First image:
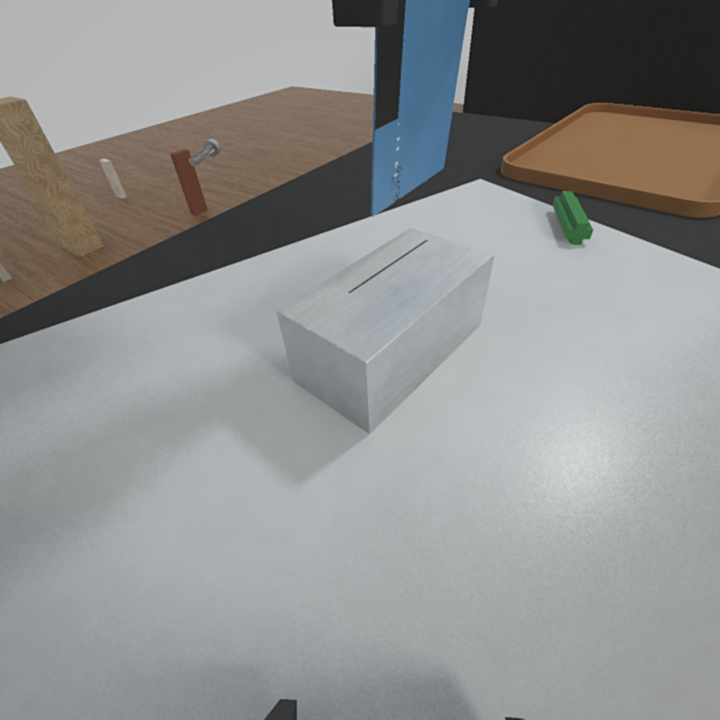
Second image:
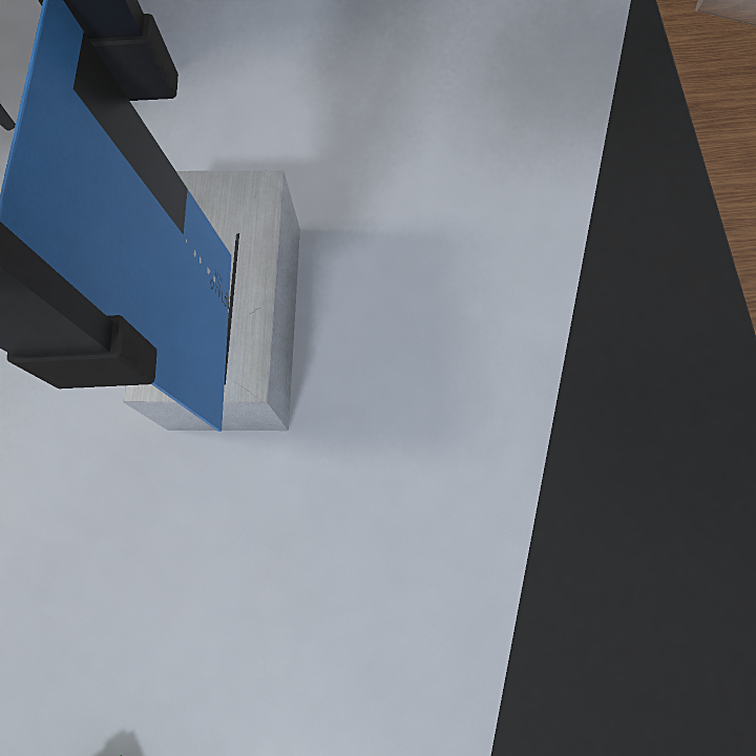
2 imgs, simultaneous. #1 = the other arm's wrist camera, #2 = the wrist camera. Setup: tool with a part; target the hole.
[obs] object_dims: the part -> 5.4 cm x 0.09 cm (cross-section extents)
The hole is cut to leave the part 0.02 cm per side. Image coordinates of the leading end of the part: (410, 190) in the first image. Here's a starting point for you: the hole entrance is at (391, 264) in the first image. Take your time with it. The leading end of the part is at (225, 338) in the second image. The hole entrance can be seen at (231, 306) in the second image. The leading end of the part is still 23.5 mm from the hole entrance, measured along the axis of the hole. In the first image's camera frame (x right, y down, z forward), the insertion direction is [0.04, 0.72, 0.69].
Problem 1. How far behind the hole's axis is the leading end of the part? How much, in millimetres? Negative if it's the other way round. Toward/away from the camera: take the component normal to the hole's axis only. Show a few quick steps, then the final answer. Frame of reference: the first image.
The first image: lower end at (410, 190), hole at (391, 264)
The second image: lower end at (225, 338), hole at (231, 306)
Let g be the gap along the axis, d the offset away from the first image's camera, and s the offset to the right in the first image
s ≈ 7.3 mm
In the first image it looks 30.5 mm out along the axis: 0.86 g + 0.51 d - 0.01 s = 30.5
In the second image it looks -7.1 mm out along the axis: 0.48 g - 0.88 d - 0.05 s = -7.1
Solving: g = 23.4 mm, d = 20.4 mm
So: +20.4
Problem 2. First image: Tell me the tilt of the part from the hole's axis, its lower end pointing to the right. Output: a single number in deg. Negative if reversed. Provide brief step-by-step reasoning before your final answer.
Lower end at (410, 190)
50 mm back along its center line: (424, 45)
If it were straight, that would be at (415, 42)
The difference has a component of 8.0 px to the right
At about 3.0 px/mm, that's 8.0 / 3.0 = 2.7 mm
Its top leans asin(2.7 / 50) = 3° that way, so its lower end points to the left
So: -3
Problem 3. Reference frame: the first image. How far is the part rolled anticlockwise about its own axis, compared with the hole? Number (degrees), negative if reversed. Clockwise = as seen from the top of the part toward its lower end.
+3
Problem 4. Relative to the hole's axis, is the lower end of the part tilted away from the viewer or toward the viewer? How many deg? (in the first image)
5 deg away
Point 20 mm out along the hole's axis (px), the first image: (391, 219)
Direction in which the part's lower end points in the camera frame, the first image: [0.00, 0.65, 0.76]
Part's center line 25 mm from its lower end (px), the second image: (188, 297)
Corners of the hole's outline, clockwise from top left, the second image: (235, 236), (239, 236), (225, 381), (222, 381)
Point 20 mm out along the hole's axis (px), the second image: (213, 278)
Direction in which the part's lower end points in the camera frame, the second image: [0.12, 0.35, 0.93]
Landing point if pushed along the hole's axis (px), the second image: (245, 365)
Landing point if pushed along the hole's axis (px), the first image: (408, 241)
